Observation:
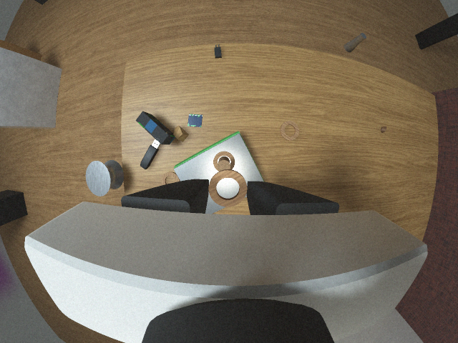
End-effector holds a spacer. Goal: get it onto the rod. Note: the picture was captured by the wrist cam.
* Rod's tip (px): (223, 166)
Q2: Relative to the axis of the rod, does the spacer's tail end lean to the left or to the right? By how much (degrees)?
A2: Hard to tell from this view: probably between 28° left and 24° right. I'd look again from closer, or from another side.
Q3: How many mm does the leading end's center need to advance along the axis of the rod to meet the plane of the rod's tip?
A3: Unclear from nearly end-on: roughly 63 to 88 mm. A look from the side would settle it.
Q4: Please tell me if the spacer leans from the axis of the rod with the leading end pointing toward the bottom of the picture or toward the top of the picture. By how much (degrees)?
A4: Hard to tell from this view: somewhere between 13° up and 39° down. I'd look again from closer, or from another side.
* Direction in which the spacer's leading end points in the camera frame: [-0.01, -0.22, 0.98]
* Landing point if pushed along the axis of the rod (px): (226, 169)
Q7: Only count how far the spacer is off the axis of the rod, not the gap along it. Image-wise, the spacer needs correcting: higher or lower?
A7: Higher
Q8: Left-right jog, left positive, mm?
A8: 3.8 mm
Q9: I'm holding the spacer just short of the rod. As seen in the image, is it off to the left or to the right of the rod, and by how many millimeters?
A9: To the right, 3.8 mm
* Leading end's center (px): (227, 187)
